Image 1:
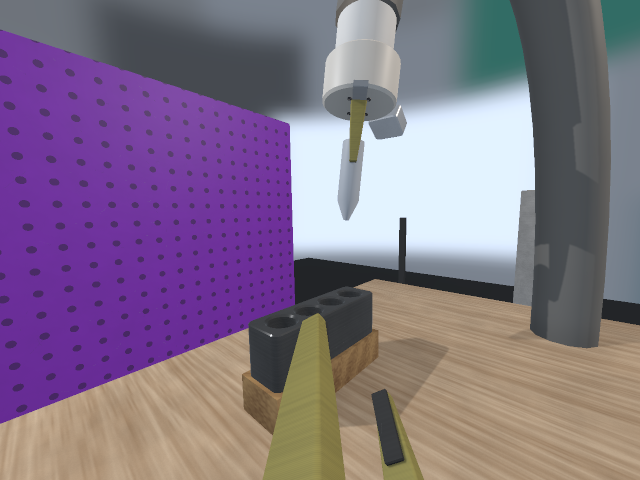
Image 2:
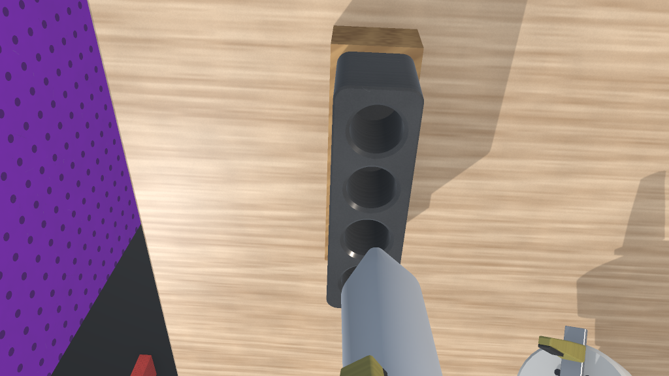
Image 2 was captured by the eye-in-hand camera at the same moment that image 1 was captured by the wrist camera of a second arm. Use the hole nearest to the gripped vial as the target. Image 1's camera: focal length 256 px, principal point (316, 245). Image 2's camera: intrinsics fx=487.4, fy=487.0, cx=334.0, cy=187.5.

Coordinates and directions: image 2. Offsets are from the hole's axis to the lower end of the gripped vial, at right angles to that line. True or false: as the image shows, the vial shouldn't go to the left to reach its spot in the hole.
True
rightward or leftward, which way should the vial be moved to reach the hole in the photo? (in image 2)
rightward
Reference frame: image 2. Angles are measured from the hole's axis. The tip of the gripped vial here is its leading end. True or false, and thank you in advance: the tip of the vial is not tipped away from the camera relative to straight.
False
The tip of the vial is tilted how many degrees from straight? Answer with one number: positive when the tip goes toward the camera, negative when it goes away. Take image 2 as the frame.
-7°
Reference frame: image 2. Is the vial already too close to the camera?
No
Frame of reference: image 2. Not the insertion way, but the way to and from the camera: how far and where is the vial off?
1.9 mm too far from the camera
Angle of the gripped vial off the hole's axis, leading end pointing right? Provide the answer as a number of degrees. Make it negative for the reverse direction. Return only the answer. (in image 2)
-3
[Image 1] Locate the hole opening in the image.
(349, 293)
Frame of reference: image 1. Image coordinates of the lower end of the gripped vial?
(345, 220)
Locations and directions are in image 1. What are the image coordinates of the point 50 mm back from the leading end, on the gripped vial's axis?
(350, 176)
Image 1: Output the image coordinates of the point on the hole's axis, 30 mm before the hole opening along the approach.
(349, 268)
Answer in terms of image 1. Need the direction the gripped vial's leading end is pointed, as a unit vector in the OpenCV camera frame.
[-0.09, 0.99, 0.06]
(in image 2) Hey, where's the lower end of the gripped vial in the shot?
(375, 254)
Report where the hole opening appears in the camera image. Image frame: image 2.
(376, 131)
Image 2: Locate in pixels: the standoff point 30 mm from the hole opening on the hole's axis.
(378, 163)
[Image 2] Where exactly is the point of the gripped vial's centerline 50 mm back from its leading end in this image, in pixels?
(390, 370)
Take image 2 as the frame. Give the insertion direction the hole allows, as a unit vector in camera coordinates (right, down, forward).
[0.04, -0.56, 0.83]
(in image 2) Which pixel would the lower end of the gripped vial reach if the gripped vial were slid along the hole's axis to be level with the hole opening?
(370, 135)
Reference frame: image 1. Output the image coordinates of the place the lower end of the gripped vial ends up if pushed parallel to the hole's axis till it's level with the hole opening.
(346, 293)
